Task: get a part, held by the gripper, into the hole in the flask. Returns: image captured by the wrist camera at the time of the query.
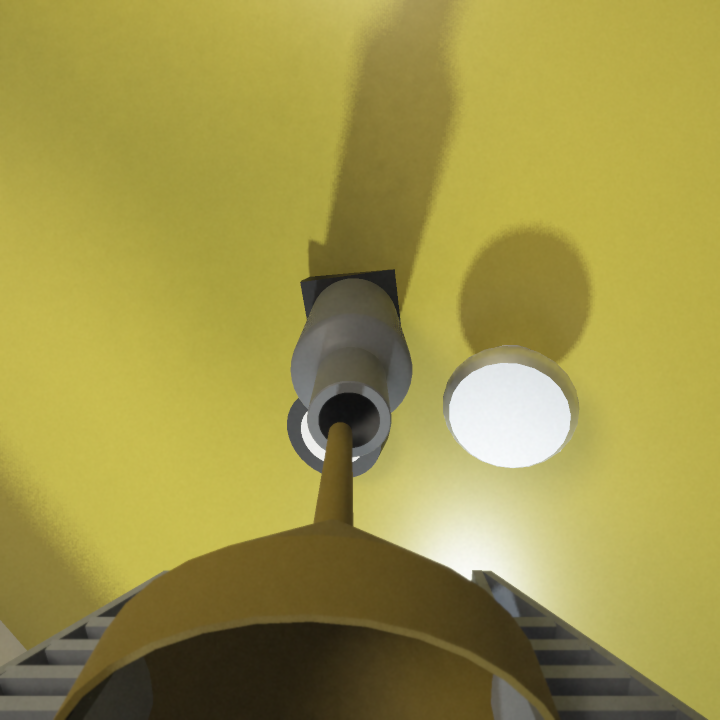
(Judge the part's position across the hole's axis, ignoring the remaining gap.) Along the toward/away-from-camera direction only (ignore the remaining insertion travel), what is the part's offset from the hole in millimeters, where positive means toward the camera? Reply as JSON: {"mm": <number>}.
{"mm": -3.8}

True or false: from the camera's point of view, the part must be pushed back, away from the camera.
False

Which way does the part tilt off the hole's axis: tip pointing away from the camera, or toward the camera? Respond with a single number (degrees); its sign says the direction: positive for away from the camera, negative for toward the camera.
0
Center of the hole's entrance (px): [349, 420]
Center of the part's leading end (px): [340, 432]
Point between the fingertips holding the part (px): [327, 584]
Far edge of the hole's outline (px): [347, 448]
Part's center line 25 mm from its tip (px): [336, 485]
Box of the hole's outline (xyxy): [318, 392, 380, 448]
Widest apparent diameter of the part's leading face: 23 px
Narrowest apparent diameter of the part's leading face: 21 px
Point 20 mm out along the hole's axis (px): [347, 459]
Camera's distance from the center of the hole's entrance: 13.1 cm

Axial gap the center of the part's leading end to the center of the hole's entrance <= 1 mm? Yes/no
Yes
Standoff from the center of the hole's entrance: 0.2 mm
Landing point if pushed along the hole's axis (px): [340, 432]
